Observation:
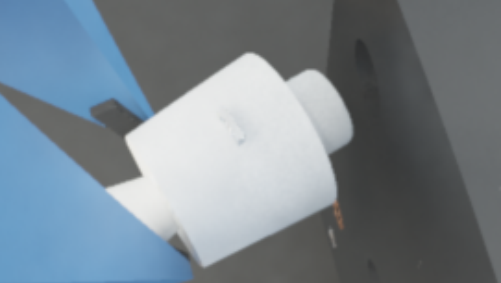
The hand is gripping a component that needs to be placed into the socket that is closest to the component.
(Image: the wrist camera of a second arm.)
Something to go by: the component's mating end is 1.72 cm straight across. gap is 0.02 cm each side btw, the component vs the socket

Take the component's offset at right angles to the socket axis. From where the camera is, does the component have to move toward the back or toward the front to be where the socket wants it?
back
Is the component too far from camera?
No
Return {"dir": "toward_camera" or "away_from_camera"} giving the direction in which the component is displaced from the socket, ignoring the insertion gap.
{"dir": "toward_camera"}
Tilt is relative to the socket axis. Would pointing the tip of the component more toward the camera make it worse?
No
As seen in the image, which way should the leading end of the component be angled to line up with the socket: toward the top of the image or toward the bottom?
bottom
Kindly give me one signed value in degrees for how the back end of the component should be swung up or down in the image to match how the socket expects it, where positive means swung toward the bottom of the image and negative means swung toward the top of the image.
-16°
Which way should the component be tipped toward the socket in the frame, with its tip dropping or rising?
dropping
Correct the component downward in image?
No
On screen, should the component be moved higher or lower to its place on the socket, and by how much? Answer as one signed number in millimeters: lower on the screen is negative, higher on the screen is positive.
+4 mm
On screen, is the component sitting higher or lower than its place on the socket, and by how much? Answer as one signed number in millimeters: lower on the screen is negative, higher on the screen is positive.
-4 mm
